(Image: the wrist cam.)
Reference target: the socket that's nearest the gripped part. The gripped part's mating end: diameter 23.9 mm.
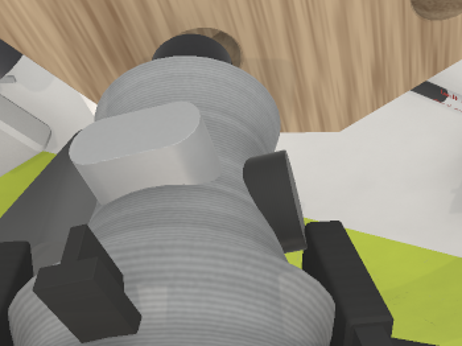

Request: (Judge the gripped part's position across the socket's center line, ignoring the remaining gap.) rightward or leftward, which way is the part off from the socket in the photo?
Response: leftward
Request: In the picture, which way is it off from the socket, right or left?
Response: left
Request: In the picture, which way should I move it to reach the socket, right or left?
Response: right
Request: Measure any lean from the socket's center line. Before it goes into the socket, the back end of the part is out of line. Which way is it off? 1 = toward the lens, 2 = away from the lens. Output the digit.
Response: 1
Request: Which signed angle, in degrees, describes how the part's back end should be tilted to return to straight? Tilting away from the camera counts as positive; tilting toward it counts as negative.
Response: +3.9°
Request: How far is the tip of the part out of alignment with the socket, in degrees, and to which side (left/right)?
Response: 6.3 degrees, right
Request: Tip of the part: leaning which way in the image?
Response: Right
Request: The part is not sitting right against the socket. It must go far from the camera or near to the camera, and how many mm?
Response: Far from the camera, by 1.3 mm.
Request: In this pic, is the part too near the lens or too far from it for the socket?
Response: Too near
